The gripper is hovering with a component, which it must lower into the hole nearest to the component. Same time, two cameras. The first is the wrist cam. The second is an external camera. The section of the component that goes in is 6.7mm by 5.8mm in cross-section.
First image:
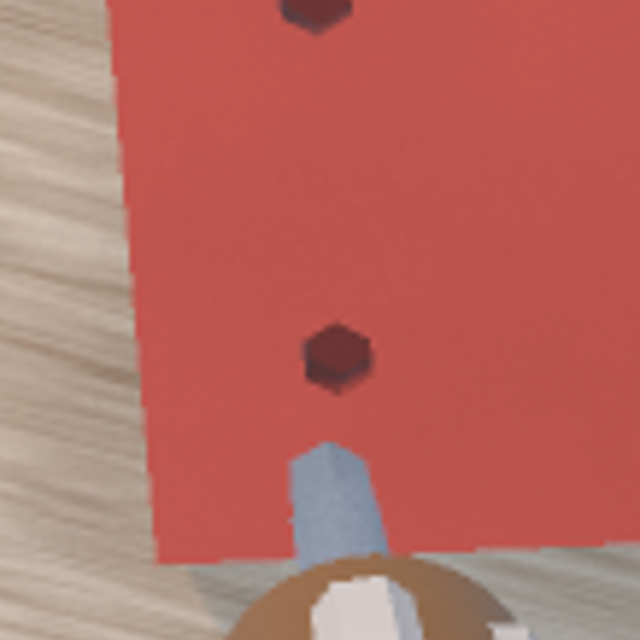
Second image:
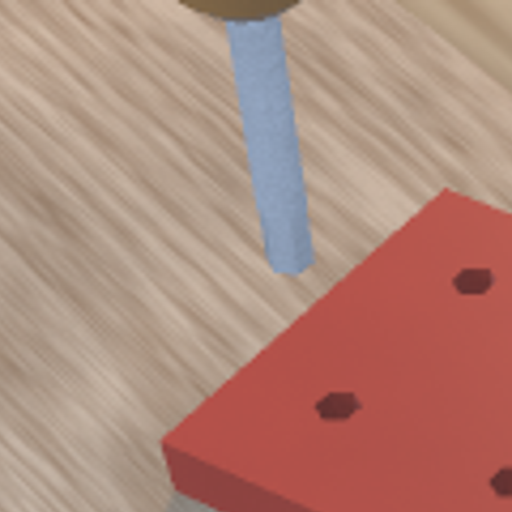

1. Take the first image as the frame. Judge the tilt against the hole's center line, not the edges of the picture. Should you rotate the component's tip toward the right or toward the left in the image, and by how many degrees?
Toward the right, 6°

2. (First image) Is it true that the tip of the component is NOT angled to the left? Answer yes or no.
no

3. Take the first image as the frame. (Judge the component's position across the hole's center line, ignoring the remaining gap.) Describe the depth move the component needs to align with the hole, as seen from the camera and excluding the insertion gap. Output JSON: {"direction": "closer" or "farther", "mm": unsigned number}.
{"direction": "closer", "mm": 2.5}

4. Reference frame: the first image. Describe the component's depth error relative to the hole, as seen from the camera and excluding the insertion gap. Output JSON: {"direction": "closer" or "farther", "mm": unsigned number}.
{"direction": "farther", "mm": 2.5}
